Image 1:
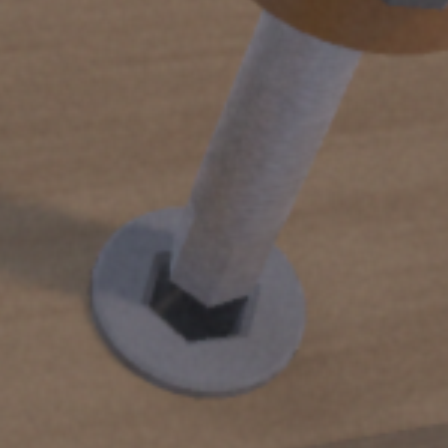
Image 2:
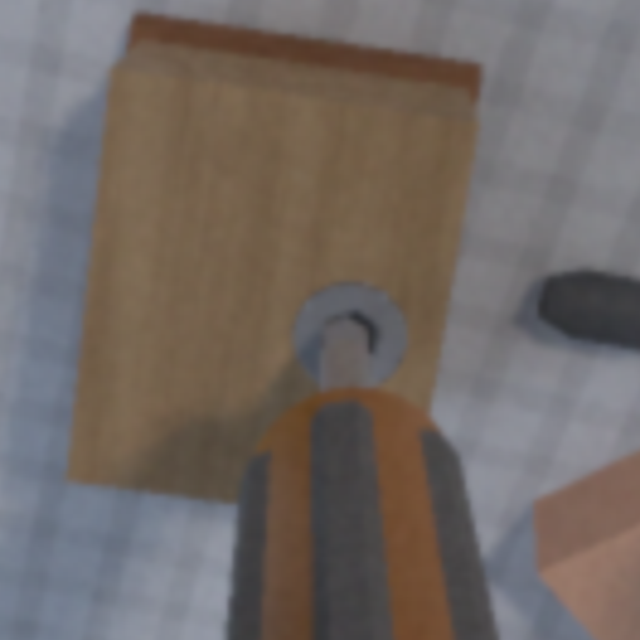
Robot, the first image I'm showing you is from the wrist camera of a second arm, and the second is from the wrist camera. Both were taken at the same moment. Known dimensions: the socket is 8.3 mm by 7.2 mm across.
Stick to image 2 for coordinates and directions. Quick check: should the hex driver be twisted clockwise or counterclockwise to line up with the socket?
clockwise

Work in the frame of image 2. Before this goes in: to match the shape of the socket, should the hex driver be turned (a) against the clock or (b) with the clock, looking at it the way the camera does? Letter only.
b

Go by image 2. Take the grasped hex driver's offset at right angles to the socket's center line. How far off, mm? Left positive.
0.8 mm

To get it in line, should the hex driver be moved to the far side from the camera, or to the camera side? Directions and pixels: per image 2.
To the far side from the camera, 0.6 mm.

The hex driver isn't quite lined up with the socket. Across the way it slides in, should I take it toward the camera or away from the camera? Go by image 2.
away

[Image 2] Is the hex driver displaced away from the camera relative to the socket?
No

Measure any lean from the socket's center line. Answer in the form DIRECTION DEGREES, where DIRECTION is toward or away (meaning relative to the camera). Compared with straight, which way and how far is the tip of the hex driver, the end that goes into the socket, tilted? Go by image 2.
toward 2

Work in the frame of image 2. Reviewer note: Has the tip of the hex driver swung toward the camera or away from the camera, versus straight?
The tip has swung 2° toward the camera.

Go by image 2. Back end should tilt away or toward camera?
toward

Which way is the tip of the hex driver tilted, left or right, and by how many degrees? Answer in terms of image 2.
Left, 2 degrees

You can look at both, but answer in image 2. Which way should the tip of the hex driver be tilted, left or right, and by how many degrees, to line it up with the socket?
Right, 2 degrees
